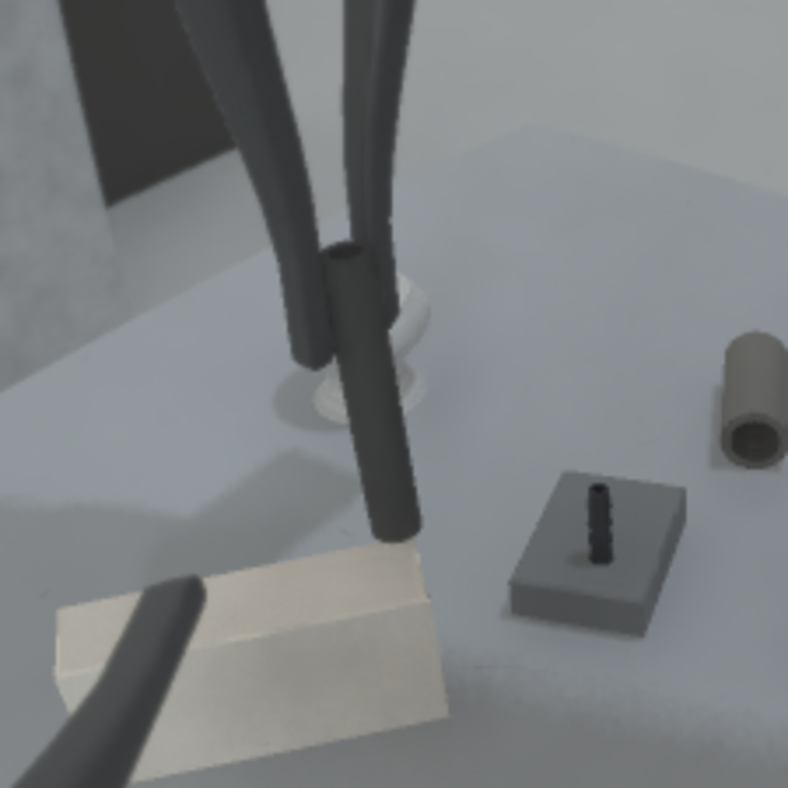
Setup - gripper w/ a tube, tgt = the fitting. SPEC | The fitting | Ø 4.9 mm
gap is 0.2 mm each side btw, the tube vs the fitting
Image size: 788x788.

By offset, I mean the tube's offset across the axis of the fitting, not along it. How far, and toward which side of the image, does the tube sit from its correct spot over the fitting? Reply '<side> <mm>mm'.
left 36.7mm
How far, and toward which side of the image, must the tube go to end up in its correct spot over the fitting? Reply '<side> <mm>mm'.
right 36.7mm
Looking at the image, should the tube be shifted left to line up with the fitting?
No
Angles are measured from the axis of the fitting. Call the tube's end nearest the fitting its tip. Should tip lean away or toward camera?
away
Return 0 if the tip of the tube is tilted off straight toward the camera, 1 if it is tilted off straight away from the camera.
0
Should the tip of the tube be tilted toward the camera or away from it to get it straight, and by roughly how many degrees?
Away from the camera, 2.4°
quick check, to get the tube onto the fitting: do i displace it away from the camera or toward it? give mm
away from the camera, 13.2 mm
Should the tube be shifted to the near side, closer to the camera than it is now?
No
